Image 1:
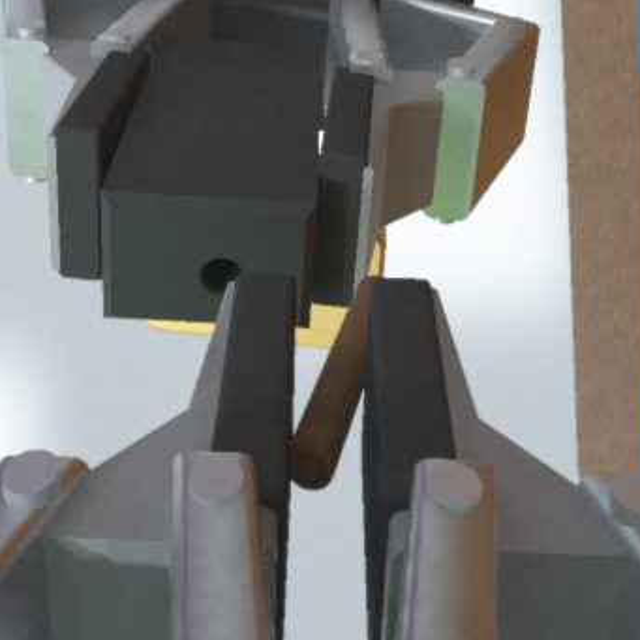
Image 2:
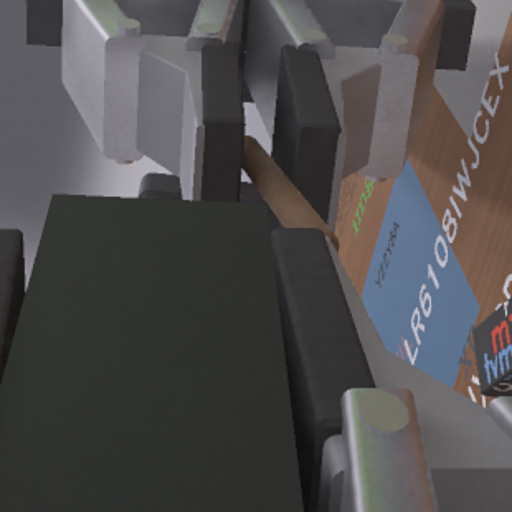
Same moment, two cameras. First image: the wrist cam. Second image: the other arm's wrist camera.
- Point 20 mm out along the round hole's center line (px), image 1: (204, 388)
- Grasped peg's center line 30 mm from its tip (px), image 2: (256, 162)
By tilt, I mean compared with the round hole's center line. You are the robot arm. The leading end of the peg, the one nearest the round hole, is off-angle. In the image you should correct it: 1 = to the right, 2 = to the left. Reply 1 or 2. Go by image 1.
2
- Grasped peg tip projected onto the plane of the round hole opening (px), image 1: (375, 284)
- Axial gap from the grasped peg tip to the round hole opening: 1.5 mm
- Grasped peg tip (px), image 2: (323, 249)
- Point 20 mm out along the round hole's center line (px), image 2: (177, 166)
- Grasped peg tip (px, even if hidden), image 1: (376, 291)
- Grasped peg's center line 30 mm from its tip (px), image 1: (324, 427)
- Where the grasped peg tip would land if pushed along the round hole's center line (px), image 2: (324, 256)
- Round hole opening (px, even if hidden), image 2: (173, 247)
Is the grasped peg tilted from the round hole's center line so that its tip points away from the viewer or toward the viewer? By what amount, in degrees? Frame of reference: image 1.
Away, 10.4 deg
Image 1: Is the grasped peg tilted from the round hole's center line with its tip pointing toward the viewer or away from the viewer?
Away
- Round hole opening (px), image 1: (222, 277)
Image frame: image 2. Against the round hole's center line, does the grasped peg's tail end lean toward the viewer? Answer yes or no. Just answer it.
No
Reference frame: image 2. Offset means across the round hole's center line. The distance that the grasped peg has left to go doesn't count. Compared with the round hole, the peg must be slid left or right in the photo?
Left
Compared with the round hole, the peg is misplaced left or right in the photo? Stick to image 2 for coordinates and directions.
Right
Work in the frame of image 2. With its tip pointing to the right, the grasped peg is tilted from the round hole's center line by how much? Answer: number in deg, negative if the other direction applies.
+14.8
